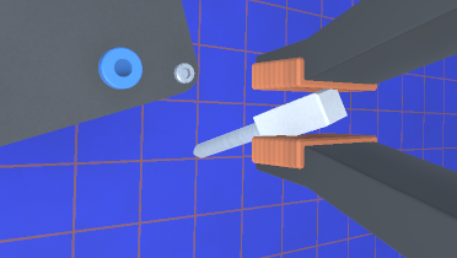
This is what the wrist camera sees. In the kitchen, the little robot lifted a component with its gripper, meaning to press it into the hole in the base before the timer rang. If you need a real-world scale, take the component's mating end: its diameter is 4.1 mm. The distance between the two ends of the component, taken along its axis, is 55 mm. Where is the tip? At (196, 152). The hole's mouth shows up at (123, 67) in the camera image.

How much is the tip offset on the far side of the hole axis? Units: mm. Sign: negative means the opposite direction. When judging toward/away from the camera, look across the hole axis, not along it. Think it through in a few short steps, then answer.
Tip at (196, 152), hole at (123, 67)
Gap along the axis ≈ 2.9 mm
Pushed straight in, it lands at (191, 151)
Its miss has a component of 67.6 px away from the camera
Scale that way ≈ 3.39 px/mm
Offset = 67.6 / 3.39 = 19.9 mm
=> 19.9
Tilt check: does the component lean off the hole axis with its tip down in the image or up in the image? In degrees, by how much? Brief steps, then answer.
Tip at (196, 152)
50 mm back along its center line: (316, 109)
If it were straight, that would be at (318, 166)
The difference has a component of 56.7 px up in the image
At about 4.73 px/mm, that's 56.7 / 4.73 = 12.0 mm
Its back end leans asin(12.0 / 50) = 14° that way, so its tip points down in the image
=> 14° down
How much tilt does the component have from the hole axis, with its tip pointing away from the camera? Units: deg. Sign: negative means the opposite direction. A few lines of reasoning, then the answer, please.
If it were straight, the component would be seen about 30° from end-on
It's seen about 32° from end-on
Its back end leans 32 - 30 = 2° away from the camera, so its tip points towards the camera
=> -2
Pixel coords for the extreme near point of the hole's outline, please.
(114, 67)
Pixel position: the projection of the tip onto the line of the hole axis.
(127, 67)
